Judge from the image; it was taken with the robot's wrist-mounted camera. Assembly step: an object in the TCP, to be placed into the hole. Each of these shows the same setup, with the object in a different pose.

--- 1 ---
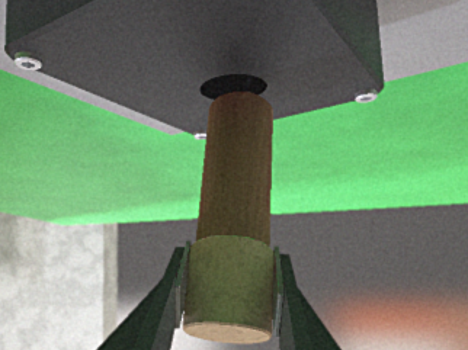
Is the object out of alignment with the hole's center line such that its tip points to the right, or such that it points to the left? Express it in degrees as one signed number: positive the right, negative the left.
+5
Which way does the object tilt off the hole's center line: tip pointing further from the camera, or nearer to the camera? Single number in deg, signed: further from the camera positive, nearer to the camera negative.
+18
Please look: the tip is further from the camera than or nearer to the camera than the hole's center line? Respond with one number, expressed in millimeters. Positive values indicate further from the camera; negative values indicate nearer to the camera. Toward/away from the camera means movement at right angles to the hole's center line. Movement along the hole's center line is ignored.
+5
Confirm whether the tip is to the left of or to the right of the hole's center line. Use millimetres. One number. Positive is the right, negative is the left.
+2
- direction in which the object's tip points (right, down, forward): [0.09, -0.90, 0.44]

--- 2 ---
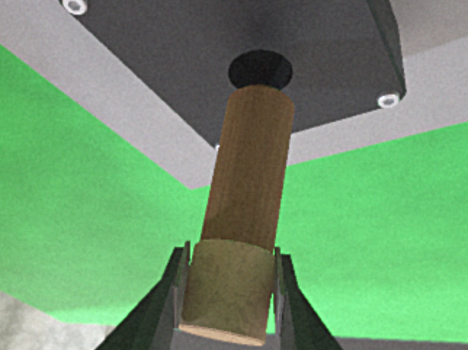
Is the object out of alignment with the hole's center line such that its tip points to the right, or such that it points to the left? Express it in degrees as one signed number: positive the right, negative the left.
+6
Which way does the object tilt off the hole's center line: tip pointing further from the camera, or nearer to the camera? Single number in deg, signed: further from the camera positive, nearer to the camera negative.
-6
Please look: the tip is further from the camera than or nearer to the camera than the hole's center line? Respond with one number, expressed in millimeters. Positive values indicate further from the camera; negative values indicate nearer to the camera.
-2
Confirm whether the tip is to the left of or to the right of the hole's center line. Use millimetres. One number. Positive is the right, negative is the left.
+1
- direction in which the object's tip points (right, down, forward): [0.19, -0.92, 0.33]

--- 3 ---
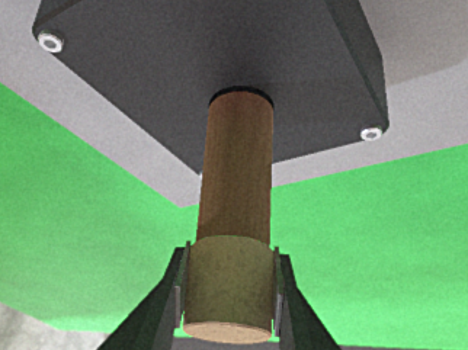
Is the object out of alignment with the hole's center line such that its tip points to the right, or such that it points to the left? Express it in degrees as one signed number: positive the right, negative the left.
0
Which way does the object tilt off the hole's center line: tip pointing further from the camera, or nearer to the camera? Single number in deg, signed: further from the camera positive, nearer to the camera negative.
0
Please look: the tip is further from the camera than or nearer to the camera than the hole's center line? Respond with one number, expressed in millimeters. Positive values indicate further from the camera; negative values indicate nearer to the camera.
0
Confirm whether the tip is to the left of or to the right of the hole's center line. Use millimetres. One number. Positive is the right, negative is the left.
0
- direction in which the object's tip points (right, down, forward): [0.09, -0.90, 0.44]

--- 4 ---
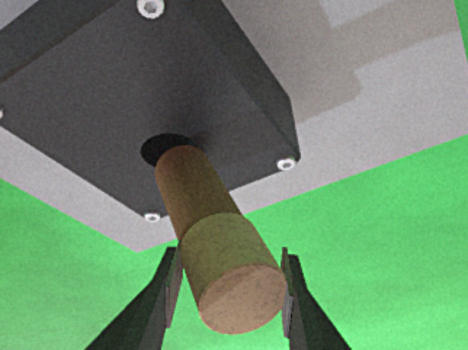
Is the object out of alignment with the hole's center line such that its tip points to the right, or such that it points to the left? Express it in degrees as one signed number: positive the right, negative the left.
-11
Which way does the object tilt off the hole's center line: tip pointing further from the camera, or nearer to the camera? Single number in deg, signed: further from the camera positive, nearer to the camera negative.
+26
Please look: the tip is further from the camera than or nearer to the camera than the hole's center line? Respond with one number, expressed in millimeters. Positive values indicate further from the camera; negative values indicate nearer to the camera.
+4
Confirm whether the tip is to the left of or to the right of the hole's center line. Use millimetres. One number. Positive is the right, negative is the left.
+4
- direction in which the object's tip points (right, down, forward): [-0.25, -0.52, 0.82]
